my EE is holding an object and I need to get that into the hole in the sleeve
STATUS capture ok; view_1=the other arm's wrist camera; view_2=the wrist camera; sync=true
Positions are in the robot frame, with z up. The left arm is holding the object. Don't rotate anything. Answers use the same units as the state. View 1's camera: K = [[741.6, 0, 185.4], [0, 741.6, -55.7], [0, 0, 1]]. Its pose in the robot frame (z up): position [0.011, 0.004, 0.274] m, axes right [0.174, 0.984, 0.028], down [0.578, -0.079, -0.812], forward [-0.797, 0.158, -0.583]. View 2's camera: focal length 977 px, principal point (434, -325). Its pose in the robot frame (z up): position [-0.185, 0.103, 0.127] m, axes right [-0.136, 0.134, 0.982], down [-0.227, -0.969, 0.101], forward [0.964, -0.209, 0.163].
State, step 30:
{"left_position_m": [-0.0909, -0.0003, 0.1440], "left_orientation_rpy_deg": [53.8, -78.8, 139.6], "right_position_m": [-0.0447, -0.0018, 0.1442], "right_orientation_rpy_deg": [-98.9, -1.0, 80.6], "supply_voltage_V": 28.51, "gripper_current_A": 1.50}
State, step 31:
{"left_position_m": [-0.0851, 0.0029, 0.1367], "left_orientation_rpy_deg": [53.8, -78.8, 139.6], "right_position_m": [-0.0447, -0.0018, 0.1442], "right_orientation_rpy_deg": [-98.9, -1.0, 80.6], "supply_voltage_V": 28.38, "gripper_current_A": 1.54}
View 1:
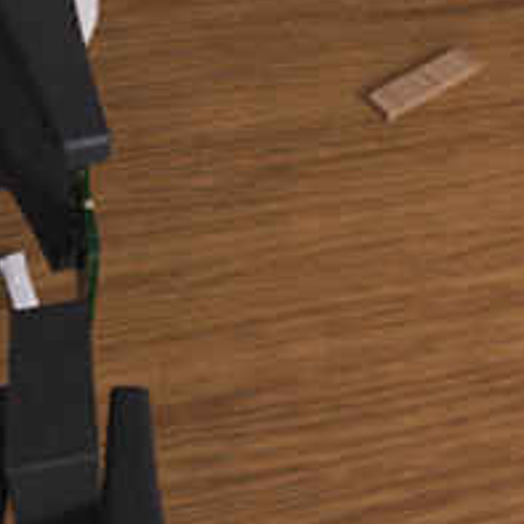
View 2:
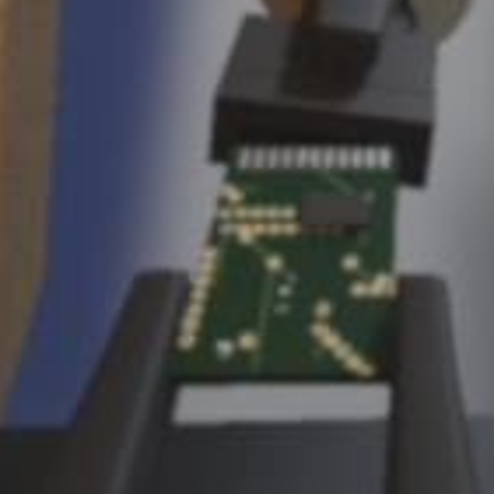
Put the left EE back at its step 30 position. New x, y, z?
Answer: [-0.0909, -0.0003, 0.1440]
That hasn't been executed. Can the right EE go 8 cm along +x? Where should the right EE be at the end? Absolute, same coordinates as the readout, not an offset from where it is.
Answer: [0.0353, -0.0018, 0.1442]
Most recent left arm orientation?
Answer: [53.8, -78.8, 139.6]
